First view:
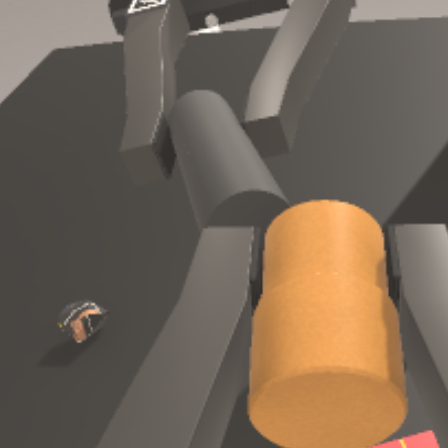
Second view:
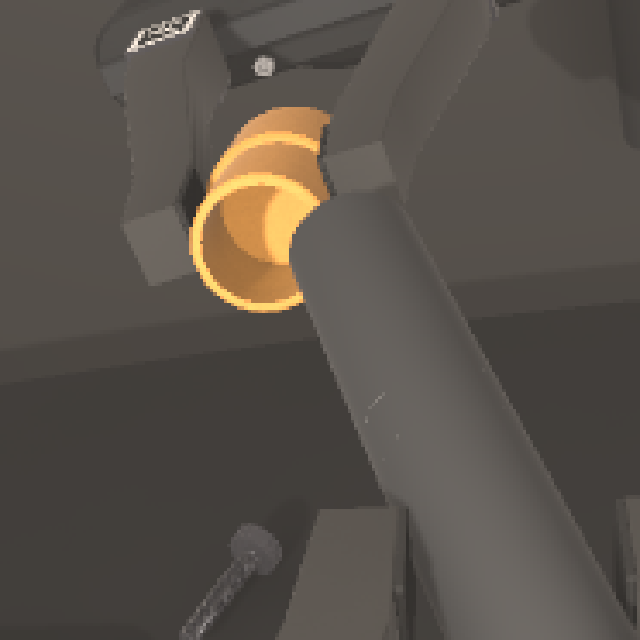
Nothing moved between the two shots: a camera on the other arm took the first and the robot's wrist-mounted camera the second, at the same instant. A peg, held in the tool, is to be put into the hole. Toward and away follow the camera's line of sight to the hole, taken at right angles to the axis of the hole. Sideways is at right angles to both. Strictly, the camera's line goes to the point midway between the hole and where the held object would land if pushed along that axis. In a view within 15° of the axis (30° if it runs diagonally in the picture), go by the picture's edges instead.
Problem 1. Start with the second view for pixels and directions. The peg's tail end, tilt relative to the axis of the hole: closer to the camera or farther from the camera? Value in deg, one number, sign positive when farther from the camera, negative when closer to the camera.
7.8
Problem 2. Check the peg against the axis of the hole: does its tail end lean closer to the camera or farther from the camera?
farther
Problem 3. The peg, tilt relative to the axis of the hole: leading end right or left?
left
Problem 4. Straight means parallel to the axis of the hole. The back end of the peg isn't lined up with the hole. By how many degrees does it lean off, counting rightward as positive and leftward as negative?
+24.2°
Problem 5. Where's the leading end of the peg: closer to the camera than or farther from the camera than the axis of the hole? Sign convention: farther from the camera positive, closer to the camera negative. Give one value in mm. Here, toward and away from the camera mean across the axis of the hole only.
-6.9
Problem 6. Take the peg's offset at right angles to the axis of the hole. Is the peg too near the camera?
Yes
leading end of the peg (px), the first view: (252,235)
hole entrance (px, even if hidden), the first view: (324,242)
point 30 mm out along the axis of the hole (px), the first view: (322,147)
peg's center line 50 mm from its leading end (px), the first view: (218,161)
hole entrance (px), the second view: (261,244)
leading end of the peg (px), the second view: (351,245)
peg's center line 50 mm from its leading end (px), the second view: (454,462)
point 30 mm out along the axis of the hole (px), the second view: (229,317)
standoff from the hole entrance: 5.2 mm
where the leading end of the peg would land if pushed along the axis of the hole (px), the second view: (354,234)
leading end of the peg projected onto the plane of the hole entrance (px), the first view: (250,254)
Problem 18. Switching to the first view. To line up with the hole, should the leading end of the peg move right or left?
right
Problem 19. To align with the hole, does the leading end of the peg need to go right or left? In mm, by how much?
right, 14.4 mm
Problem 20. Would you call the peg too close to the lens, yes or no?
No
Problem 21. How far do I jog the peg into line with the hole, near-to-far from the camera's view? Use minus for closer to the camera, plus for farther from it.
-3.7 mm
